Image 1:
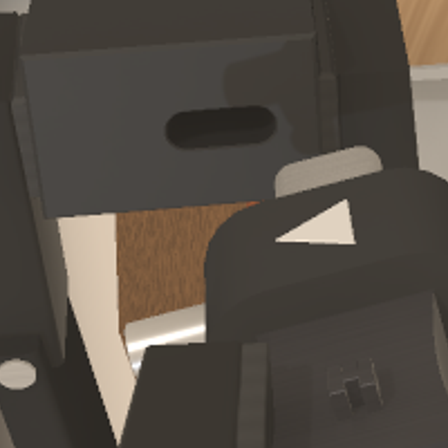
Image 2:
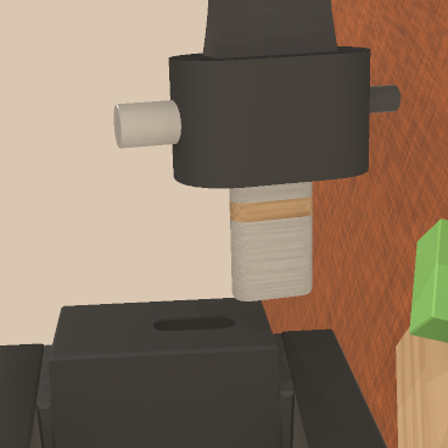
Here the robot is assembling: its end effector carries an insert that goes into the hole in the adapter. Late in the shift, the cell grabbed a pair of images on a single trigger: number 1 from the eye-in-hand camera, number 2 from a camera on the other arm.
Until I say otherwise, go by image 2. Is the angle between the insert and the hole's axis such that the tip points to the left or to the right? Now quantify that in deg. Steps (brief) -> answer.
Tip at [272, 293]
30 mm back along its center line: [269, 69]
If it were straight, that would be at [269, 69]
The difference has a component of 0.1 px to the left
At about 7.95 px/mm, that's 0.1 / 7.95 = 0.0 mm
Its back end leans asin(0.0 / 30) = 0° that way
So: 0°
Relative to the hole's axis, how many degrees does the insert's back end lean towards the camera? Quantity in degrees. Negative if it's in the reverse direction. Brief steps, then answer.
If it were straight, the insert would be seen about 70° from end-on
It's seen about 71° from end-on
Its back end leans 71 - 70 = 1° further from the camera, so its tip points nearer to the camera
So: -1
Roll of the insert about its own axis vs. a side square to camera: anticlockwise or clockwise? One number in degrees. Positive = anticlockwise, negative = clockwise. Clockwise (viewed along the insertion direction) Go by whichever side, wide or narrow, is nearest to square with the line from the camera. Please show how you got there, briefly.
Across its tip, its midline runs from [235, 298] to [308, 289]
Square to the camera, that would run from [233, 294] to [311, 293]
So it's rolled about 19° anticlockwise
So: 19
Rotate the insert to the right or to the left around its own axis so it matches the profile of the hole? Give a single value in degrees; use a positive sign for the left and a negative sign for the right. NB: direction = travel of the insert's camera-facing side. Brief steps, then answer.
Across its tip, its midline runs from [235, 298] to [308, 289]
Matched to the hole, that would run from [233, 295] to [311, 291]
So it's rolled about 11° to the right
So: 11
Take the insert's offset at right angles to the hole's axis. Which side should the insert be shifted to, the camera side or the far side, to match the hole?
The far side, 2.4 mm.
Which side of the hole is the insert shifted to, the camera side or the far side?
The camera side, 2.4 mm.
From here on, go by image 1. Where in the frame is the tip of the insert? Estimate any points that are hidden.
[327, 171]
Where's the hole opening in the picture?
[221, 128]
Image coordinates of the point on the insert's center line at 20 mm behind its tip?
[343, 273]
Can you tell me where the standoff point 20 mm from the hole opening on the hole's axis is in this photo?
[224, 227]
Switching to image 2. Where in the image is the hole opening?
[194, 323]
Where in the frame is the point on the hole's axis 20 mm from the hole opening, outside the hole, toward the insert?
[189, 184]
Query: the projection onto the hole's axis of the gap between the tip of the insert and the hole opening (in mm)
5.1
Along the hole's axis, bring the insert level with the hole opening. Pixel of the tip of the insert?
[272, 328]
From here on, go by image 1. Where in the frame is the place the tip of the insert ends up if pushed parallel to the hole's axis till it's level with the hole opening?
[323, 148]
